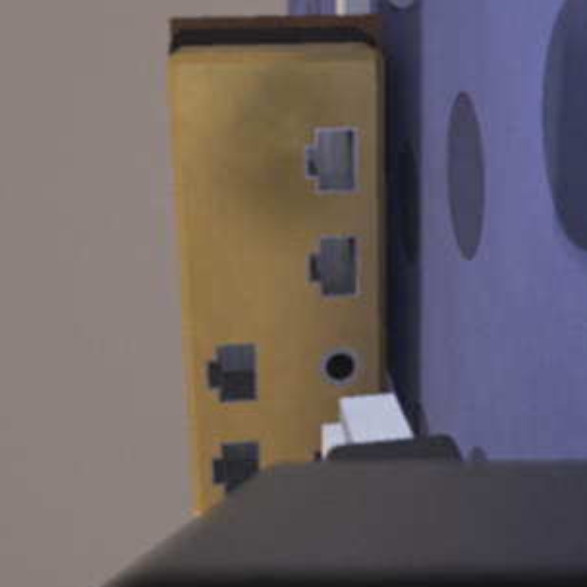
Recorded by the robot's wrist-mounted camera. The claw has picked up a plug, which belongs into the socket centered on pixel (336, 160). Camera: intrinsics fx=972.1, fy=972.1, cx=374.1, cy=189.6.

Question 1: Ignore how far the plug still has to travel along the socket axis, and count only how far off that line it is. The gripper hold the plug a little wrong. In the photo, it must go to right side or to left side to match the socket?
Right side
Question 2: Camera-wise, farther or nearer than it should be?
Farther
